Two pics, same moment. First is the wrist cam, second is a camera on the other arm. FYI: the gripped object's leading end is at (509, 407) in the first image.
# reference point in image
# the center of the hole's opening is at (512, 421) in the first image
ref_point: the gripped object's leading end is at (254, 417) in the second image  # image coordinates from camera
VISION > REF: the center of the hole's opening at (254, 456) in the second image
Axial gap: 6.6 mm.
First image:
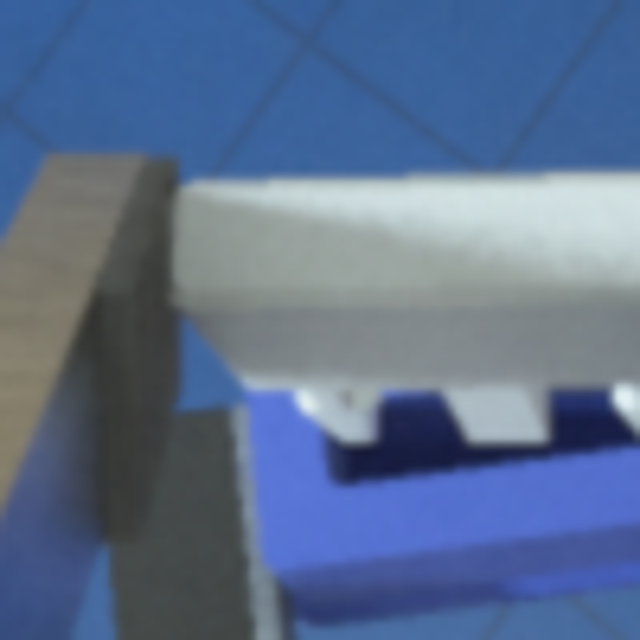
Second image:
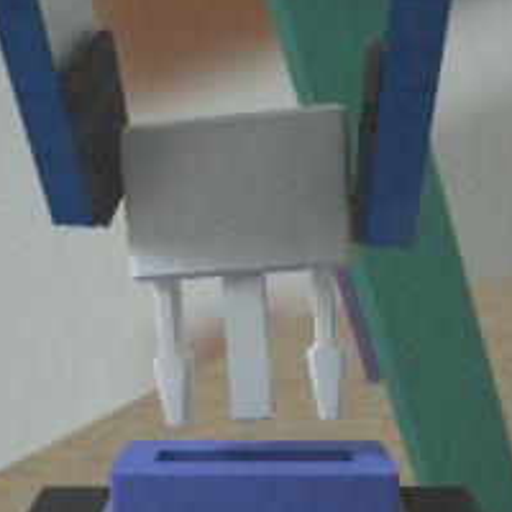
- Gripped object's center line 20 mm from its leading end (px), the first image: (479, 344)
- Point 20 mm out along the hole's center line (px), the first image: (504, 370)
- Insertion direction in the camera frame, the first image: [0.09, 0.40, 0.91]
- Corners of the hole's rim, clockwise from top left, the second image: (158, 450), (350, 450), (356, 462), (153, 462)
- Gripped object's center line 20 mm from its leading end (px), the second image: (245, 294)
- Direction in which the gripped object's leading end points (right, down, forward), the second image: [0.07, 0.98, 0.17]
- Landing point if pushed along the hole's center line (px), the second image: (254, 456)
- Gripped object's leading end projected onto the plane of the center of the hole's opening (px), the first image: (512, 423)
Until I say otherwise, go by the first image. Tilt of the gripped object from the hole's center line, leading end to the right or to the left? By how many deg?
4 degrees right
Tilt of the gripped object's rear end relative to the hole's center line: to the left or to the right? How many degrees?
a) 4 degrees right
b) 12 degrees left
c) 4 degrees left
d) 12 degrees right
c
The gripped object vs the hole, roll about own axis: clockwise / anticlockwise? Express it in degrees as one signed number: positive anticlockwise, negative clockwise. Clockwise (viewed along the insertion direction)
-8
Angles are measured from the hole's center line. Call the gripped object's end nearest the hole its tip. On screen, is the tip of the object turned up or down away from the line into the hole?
down
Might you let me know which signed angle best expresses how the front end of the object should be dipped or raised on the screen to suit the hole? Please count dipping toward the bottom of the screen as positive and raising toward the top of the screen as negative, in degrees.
-2°
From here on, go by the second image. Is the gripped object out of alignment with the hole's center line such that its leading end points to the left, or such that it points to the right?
Right
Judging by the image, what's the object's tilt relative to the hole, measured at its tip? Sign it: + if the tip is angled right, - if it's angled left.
4°
